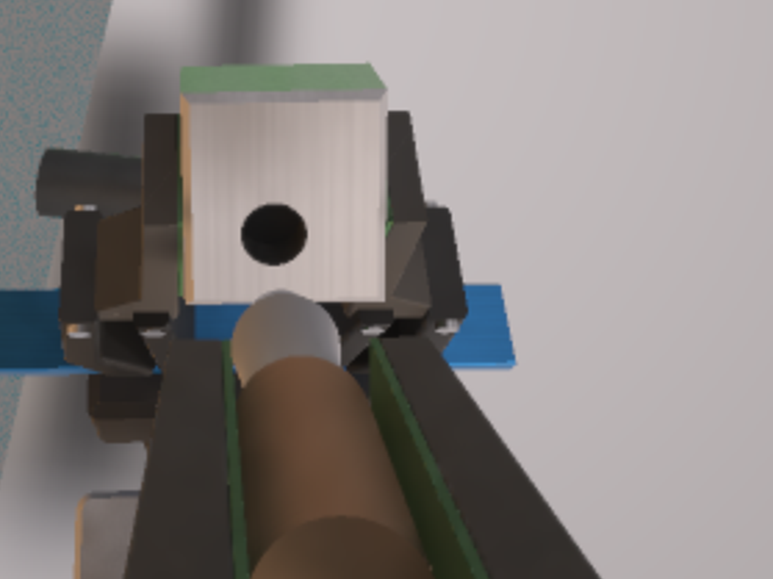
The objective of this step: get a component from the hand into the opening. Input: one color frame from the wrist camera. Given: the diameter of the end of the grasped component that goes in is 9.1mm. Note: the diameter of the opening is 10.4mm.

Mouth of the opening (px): (274, 234)
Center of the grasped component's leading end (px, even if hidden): (280, 323)
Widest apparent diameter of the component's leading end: 68 px
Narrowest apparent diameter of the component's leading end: 66 px
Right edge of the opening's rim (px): (306, 228)
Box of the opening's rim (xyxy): [240, 203, 307, 265]
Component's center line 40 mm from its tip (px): (318, 501)
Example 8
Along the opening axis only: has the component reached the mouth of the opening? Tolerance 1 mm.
No
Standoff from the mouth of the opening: 26.1 mm
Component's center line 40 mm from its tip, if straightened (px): (324, 571)
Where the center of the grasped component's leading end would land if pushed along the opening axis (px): (264, 232)
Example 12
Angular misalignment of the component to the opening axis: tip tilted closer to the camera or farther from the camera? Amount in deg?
Farther, 9°
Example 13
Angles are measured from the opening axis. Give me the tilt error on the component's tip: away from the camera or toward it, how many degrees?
Away from the camera, 9°
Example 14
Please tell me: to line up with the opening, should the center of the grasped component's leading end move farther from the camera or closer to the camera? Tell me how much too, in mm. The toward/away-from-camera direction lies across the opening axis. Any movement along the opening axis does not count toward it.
Farther, 0.6 mm
